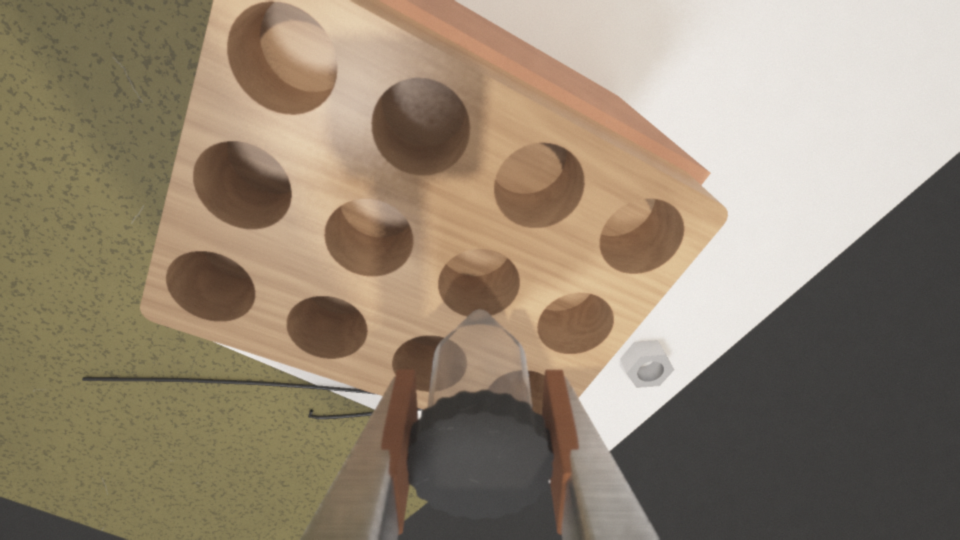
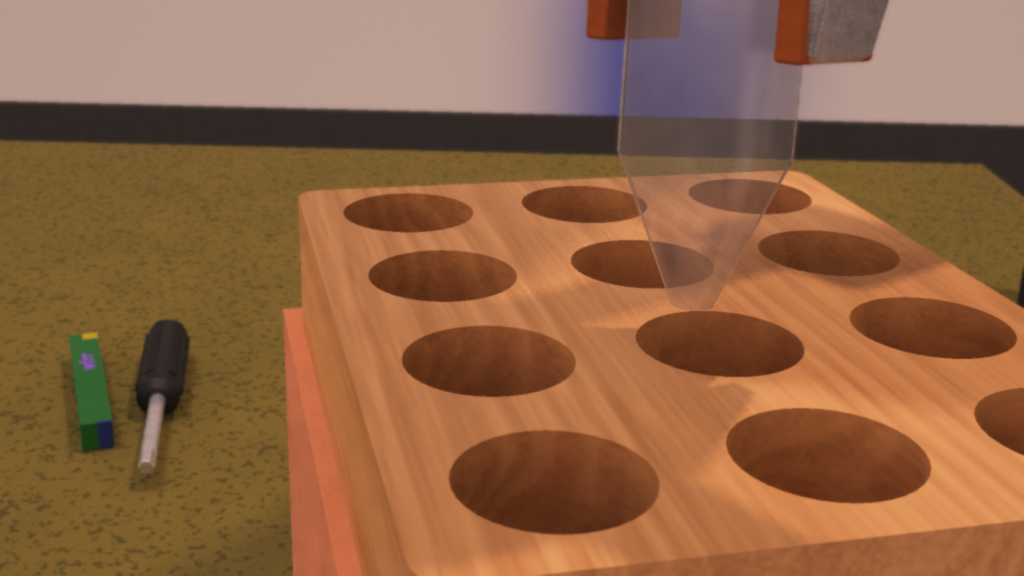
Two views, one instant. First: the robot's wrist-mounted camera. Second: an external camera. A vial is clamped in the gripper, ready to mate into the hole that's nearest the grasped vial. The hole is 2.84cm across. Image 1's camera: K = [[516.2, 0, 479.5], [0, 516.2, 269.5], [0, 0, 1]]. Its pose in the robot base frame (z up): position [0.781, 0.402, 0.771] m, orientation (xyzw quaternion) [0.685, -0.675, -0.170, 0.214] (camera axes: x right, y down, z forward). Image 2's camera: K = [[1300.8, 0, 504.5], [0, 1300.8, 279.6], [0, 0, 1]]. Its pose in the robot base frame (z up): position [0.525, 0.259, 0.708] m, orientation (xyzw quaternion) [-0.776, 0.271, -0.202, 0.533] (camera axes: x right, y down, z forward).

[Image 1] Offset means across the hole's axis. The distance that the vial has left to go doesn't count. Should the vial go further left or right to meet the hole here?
right
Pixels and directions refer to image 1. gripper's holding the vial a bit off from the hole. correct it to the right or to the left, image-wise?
to the right
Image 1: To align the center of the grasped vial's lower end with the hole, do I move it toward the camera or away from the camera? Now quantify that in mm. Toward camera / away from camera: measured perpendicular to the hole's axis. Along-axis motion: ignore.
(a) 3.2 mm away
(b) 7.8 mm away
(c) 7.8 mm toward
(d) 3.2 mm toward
c
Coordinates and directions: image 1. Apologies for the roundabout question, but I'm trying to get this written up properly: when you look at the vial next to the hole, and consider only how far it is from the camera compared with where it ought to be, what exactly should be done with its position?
Move it closer to the camera
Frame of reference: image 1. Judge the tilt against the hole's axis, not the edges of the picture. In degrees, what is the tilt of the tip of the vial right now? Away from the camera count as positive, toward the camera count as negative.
+5°
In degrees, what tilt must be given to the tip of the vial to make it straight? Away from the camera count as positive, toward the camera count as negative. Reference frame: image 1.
-5°
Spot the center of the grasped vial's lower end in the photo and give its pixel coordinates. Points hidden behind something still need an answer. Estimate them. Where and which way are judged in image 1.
x=479, y=318
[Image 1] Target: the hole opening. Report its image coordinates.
x=479, y=284
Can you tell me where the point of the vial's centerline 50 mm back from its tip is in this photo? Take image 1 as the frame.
x=479, y=425
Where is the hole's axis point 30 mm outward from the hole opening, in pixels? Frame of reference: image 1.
x=484, y=340
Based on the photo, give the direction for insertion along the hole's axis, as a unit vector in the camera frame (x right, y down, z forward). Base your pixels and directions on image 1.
[-0.06, -0.52, 0.85]
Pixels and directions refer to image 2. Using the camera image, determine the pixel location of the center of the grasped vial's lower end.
x=691, y=304
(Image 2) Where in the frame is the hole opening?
x=719, y=342
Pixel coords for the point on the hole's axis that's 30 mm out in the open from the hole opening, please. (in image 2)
x=734, y=171
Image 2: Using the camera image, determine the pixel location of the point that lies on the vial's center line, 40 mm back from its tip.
x=712, y=57
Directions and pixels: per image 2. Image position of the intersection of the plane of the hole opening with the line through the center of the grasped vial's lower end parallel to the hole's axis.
x=687, y=353
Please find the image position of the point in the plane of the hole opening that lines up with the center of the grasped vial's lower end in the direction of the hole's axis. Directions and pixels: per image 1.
x=478, y=303
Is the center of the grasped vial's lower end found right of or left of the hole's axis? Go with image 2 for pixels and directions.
Left
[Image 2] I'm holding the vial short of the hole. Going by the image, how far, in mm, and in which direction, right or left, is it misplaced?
5.1 mm, left
